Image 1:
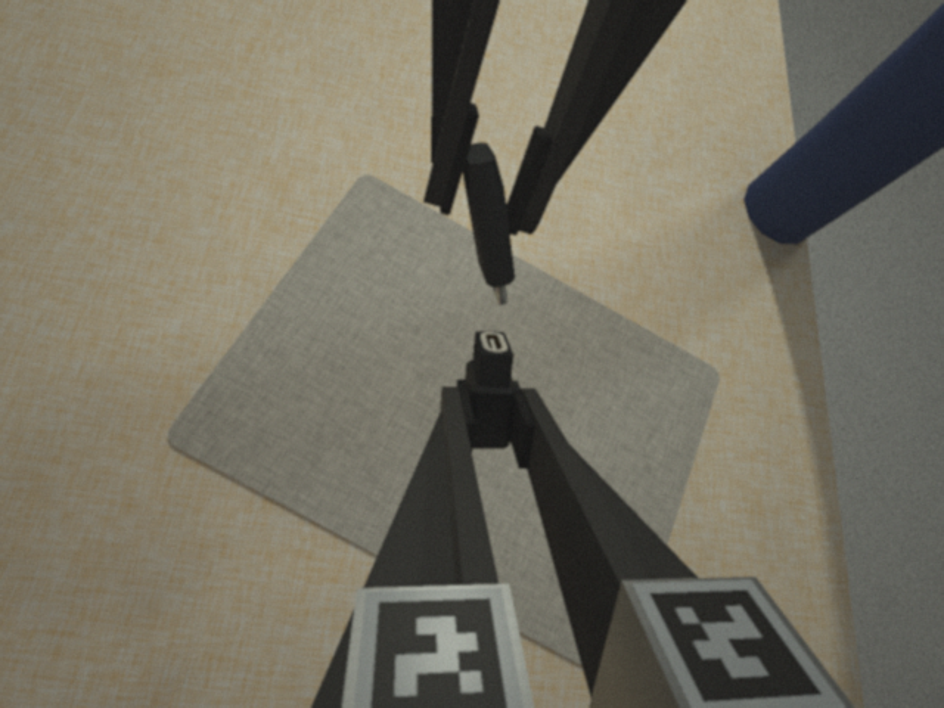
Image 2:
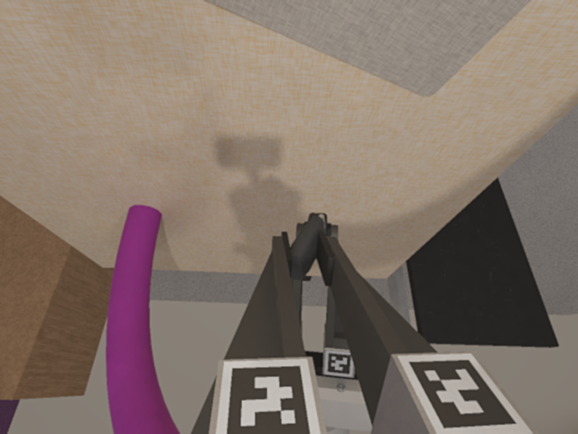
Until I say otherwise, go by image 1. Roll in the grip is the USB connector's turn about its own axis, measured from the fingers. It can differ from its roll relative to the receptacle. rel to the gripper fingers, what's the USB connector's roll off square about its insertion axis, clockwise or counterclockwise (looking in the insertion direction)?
counterclockwise
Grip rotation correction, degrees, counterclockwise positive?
-11°
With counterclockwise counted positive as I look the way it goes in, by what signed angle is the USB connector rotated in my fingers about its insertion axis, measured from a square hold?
11°
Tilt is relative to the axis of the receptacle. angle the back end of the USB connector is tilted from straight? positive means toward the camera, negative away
+18°
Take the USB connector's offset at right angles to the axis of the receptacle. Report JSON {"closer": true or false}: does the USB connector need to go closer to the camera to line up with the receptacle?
{"closer": true}
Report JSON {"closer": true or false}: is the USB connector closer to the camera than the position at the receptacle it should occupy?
{"closer": false}
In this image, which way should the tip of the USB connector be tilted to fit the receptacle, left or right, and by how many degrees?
Left, 12 degrees
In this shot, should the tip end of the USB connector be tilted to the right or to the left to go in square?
It should be tilted to the left.
